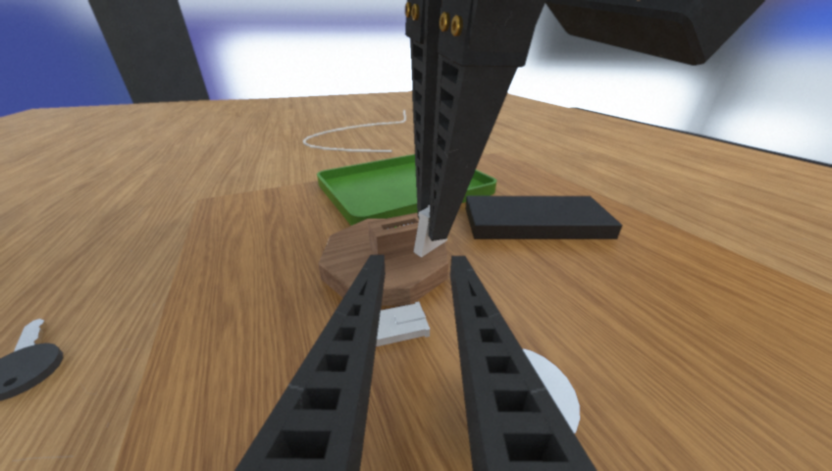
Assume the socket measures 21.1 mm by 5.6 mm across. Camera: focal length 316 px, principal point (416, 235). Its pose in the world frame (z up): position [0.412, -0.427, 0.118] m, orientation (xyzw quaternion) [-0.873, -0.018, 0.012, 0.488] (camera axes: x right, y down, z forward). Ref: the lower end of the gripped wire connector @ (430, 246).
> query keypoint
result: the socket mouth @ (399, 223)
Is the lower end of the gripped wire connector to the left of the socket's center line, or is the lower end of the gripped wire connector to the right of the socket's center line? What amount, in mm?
right, 16.5 mm

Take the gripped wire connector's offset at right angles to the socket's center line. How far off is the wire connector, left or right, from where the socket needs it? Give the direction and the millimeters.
16.5 mm right

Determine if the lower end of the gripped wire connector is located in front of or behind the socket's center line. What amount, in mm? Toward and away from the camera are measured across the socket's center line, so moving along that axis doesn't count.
in front, 24.6 mm

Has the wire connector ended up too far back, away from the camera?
No

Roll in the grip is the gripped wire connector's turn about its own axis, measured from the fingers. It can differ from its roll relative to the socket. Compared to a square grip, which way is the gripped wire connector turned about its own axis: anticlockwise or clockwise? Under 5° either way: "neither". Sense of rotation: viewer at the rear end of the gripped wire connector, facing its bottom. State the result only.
anticlockwise

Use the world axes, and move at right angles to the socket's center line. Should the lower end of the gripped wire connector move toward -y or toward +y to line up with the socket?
+y

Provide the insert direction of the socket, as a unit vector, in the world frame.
[0.00, 0.00, -1.00]

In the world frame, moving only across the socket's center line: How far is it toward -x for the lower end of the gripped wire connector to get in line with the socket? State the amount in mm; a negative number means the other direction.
17.7

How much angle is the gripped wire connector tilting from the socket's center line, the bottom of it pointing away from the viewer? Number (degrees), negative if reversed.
6

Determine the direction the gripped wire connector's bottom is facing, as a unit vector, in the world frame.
[-0.14, 0.10, -0.99]

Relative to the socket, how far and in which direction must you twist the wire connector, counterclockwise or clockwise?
Twist it 26° clockwise.

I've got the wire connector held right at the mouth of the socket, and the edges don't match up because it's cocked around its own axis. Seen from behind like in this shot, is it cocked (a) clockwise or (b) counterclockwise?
b

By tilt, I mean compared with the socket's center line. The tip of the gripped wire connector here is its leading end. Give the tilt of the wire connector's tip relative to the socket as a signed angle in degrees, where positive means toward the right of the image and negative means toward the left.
-8°

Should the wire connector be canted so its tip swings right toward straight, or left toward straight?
Right
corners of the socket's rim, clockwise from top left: (380, 225), (415, 218), (418, 222), (383, 229)
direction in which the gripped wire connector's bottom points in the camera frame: [-0.13, 0.78, 0.61]
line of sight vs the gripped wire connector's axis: 51°
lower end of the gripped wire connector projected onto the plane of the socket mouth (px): (430, 247)
